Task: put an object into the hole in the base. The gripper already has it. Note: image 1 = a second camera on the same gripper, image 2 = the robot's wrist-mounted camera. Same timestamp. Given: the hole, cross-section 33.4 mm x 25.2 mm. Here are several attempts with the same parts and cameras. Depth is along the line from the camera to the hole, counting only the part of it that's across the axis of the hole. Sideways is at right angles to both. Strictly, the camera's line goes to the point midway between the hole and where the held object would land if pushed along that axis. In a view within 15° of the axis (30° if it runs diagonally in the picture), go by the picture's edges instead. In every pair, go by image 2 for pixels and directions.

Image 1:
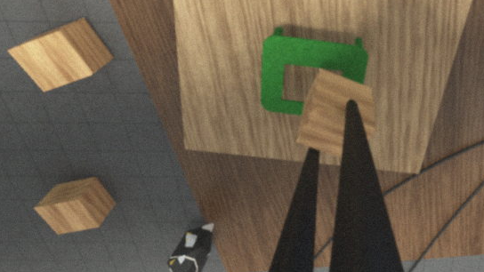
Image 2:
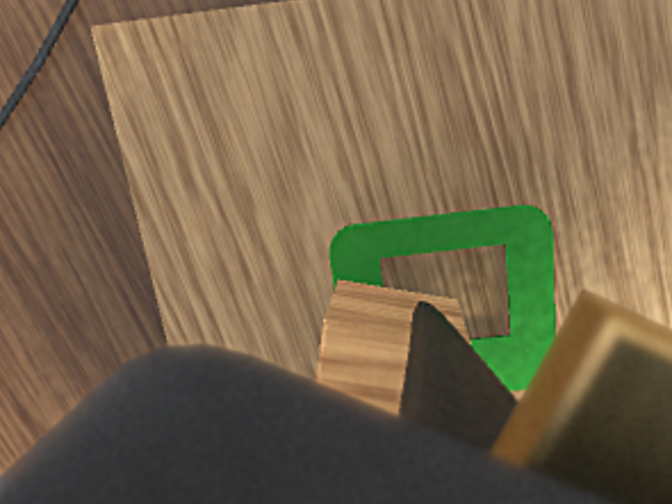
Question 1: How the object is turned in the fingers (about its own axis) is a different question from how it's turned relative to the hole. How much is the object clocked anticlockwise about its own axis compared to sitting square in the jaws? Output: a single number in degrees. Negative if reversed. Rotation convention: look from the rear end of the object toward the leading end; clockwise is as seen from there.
15
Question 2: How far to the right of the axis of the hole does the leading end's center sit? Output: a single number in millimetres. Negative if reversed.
-14.9
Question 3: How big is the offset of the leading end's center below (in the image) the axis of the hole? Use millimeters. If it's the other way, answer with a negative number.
6.0
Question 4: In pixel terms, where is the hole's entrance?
x=446, y=298
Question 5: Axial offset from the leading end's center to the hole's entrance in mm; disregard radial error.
11.0 mm

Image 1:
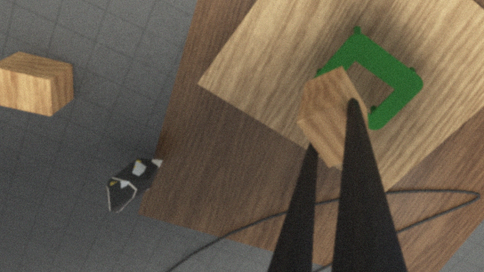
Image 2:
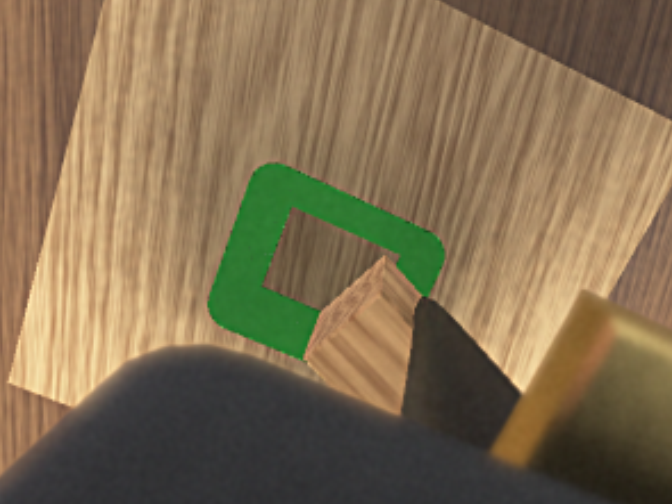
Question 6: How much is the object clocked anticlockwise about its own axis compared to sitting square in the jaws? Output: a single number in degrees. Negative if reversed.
-24
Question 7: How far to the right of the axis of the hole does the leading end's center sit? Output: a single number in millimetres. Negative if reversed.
18.3
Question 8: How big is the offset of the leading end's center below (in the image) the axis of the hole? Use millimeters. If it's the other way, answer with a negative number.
8.4
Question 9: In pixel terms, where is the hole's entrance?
x=330, y=271
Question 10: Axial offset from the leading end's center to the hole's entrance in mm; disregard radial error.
27.2 mm

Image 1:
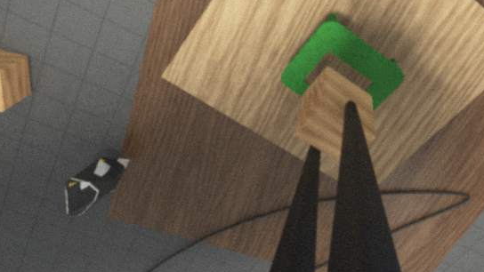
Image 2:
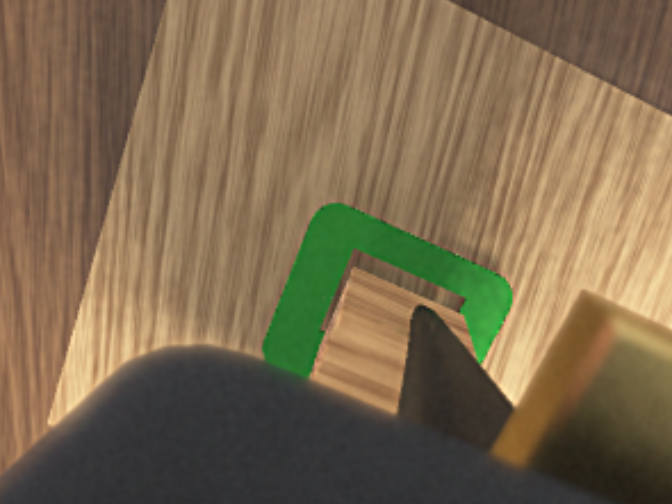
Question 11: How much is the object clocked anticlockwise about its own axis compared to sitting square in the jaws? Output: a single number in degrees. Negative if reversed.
0
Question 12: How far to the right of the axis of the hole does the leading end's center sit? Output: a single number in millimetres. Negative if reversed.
0.0
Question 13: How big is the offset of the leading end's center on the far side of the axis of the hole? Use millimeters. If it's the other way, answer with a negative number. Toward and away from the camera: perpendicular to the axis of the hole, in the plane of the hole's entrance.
0.0
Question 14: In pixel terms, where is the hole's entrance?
x=392, y=314
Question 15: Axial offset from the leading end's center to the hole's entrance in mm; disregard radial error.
13.4 mm

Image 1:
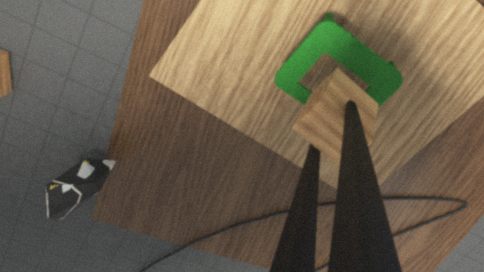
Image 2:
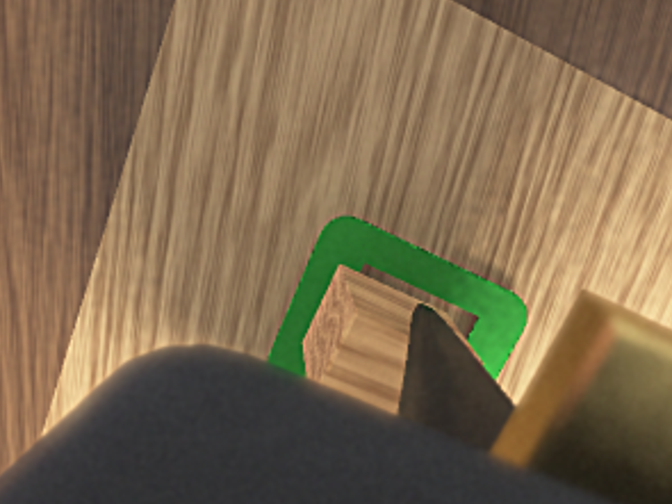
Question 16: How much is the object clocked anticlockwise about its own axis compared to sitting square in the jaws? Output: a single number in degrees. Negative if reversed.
-3
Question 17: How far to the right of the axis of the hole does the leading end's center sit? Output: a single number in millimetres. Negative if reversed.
-7.3
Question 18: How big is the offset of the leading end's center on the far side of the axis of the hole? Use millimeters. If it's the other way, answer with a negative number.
-2.9
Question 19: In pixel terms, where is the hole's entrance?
x=402, y=332
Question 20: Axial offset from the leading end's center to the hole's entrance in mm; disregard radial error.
5.8 mm

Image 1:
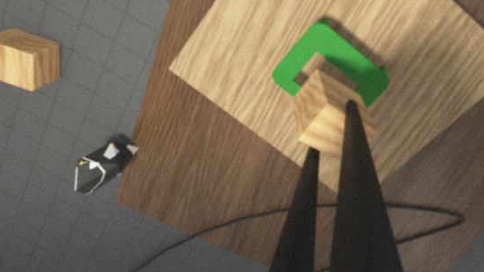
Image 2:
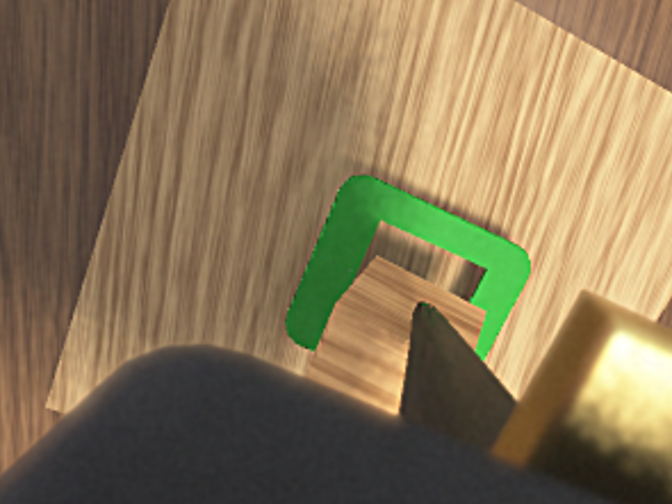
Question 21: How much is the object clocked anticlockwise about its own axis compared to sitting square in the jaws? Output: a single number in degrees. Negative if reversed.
-1
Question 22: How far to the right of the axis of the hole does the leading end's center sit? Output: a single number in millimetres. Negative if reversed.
-4.4
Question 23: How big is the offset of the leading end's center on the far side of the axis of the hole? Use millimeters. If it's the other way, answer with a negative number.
1.1
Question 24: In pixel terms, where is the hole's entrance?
x=415, y=286
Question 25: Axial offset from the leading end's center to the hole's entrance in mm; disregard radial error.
20.1 mm

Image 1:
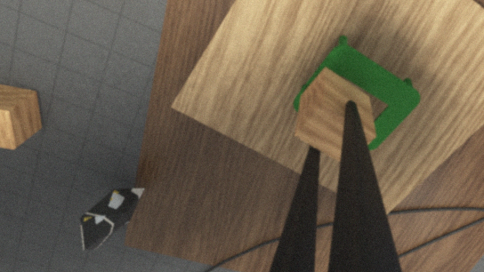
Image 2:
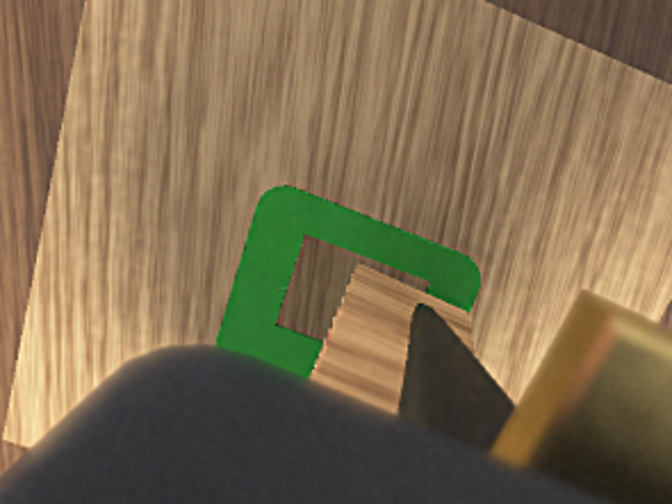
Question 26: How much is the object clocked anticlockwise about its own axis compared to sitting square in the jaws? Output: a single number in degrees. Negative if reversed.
0
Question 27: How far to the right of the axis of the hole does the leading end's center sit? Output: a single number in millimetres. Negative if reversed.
11.9
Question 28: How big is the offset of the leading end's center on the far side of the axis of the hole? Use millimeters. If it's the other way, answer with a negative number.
3.8
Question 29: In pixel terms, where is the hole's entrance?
x=351, y=304
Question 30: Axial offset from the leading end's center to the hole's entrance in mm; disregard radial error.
0.9 mm
